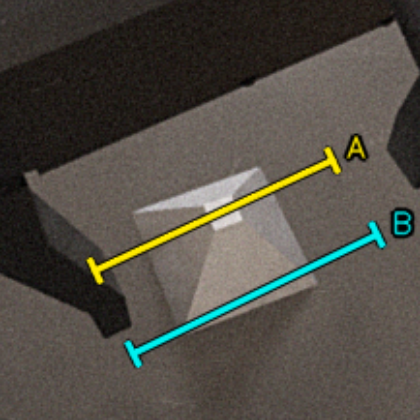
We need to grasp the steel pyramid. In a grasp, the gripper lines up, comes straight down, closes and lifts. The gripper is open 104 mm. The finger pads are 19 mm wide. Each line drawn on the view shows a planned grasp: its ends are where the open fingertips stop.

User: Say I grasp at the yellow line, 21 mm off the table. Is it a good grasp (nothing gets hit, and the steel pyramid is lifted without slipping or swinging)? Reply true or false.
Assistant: false
